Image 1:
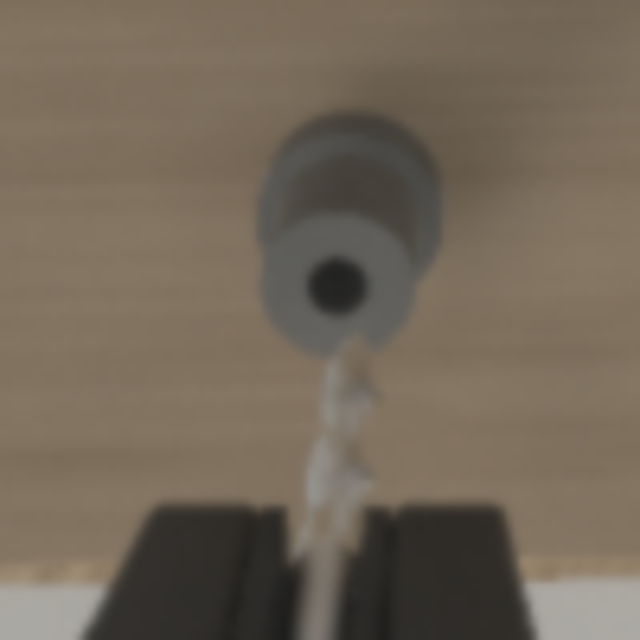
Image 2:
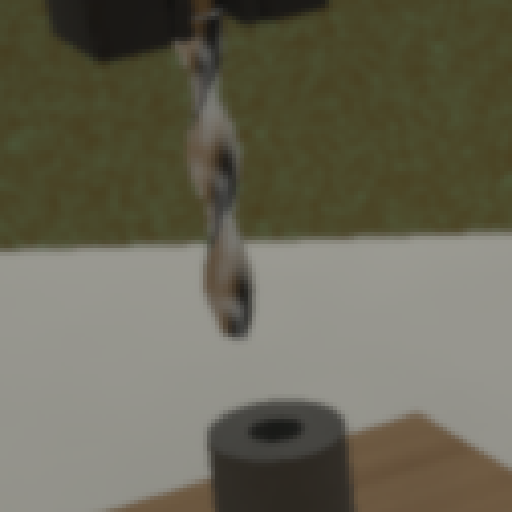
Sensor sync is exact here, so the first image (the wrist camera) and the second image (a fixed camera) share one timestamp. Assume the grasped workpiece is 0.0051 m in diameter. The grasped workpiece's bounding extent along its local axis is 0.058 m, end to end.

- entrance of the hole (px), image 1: (337, 286)
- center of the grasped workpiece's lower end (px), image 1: (357, 360)
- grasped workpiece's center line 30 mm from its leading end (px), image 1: (330, 555)
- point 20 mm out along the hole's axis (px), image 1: (321, 384)
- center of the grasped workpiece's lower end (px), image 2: (234, 331)
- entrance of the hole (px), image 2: (276, 429)
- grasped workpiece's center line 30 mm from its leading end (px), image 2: (198, 32)
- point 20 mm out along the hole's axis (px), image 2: (255, 233)
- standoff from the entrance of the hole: 9.8 mm
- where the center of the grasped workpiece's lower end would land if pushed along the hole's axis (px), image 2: (244, 426)
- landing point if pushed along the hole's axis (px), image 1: (363, 314)
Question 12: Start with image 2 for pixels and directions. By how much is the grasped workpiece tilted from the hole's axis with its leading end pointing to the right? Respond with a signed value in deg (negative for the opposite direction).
1
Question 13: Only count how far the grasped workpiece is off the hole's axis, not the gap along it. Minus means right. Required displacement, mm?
-3.1 mm
